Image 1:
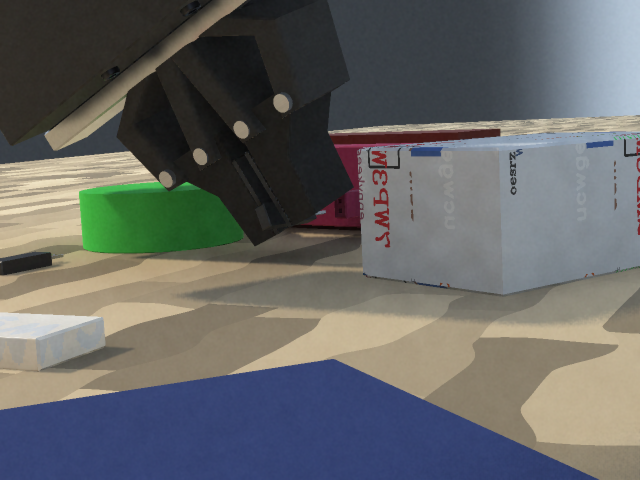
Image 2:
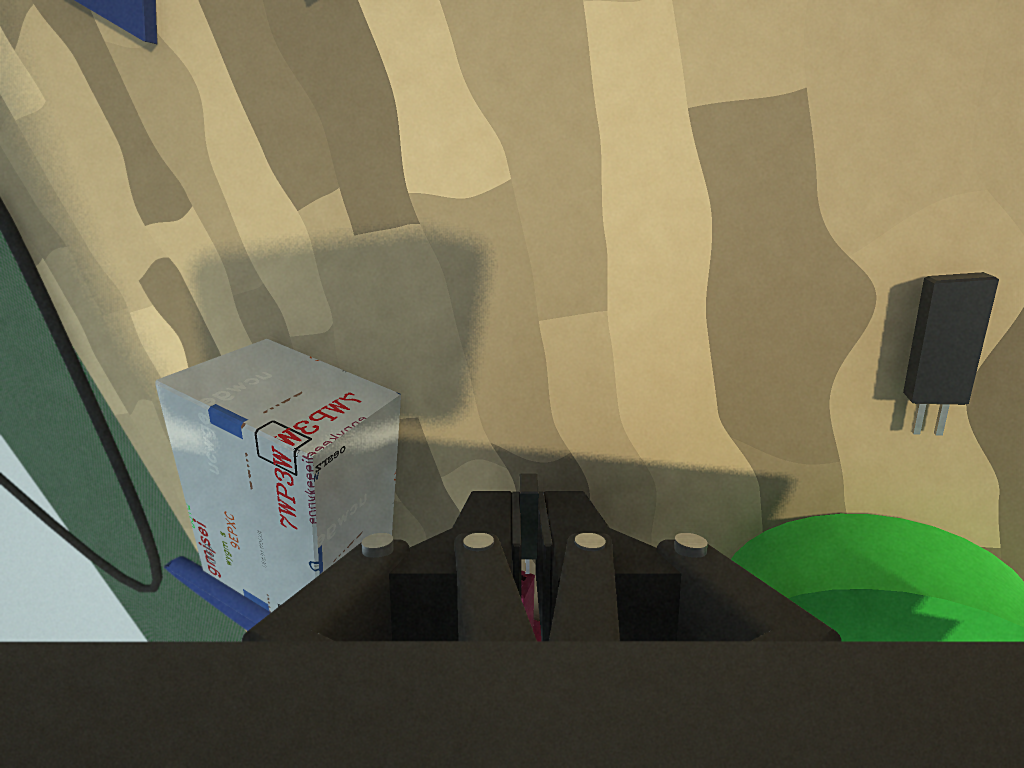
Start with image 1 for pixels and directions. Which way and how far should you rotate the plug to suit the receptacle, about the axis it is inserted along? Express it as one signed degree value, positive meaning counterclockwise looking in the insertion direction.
-23°

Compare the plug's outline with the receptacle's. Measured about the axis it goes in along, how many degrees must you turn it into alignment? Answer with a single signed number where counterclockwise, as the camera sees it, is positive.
-23 degrees

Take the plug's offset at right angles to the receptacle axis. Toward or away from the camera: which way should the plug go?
Toward the camera

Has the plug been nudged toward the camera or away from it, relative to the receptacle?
Away from it
